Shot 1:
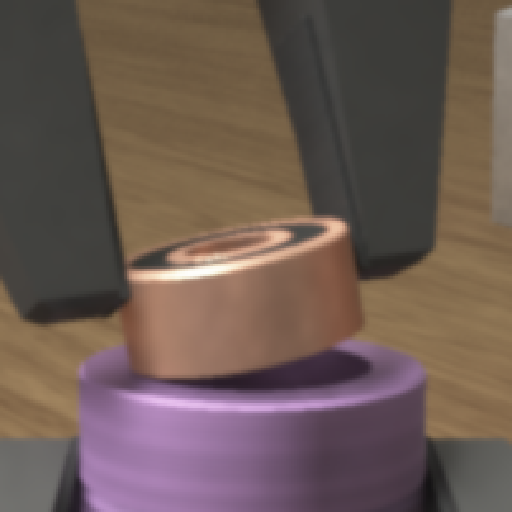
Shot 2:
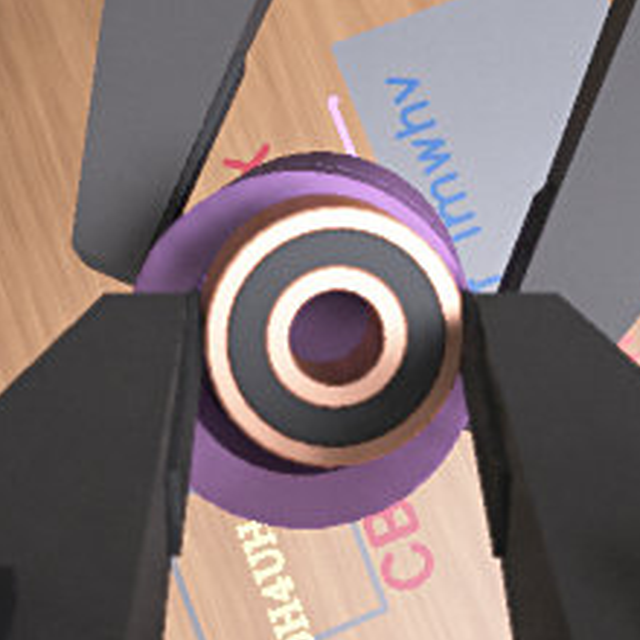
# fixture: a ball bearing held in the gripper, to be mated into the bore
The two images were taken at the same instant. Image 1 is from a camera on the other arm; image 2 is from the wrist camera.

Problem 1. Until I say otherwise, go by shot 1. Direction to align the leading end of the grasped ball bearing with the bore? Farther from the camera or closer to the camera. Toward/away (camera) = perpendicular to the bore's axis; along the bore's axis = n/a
Farther
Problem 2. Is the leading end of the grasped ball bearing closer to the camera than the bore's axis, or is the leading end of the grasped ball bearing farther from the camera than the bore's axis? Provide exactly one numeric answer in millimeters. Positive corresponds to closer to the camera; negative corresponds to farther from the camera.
4.3
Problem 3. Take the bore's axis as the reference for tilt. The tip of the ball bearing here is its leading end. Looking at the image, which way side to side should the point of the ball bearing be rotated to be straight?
Left
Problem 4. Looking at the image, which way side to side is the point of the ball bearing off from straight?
Right
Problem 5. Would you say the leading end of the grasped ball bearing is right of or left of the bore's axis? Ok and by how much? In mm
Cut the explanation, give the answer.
0.5 mm left
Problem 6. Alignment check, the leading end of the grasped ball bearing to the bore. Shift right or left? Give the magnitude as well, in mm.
0.5 mm right
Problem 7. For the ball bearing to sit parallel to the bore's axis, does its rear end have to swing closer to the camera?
No
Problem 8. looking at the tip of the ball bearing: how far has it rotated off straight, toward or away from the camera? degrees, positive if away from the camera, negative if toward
+2°
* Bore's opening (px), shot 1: [252, 363]
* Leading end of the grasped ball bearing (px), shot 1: [246, 340]
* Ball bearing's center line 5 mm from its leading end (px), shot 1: [236, 286]
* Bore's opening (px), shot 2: [299, 351]
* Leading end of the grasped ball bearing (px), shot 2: [322, 315]
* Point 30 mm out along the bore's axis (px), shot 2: [271, 432]
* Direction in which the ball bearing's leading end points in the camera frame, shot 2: [-0.11, -0.05, 0.99]
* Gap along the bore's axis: 3.0 mm
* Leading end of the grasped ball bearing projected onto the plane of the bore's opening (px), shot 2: [324, 310]
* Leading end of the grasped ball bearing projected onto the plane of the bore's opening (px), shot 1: [246, 373]
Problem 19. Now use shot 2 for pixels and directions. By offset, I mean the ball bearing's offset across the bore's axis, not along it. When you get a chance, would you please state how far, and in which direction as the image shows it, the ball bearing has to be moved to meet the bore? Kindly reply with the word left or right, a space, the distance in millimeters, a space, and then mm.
left 2.2 mm
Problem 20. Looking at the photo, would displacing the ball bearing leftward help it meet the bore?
Yes
